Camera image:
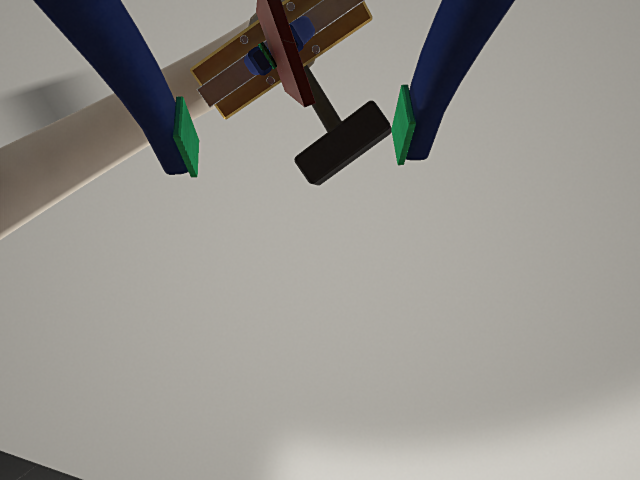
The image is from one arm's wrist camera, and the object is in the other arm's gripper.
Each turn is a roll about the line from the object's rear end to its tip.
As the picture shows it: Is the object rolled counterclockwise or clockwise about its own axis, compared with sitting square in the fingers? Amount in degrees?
13° clockwise

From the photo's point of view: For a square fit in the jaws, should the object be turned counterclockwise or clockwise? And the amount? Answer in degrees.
13° counterclockwise
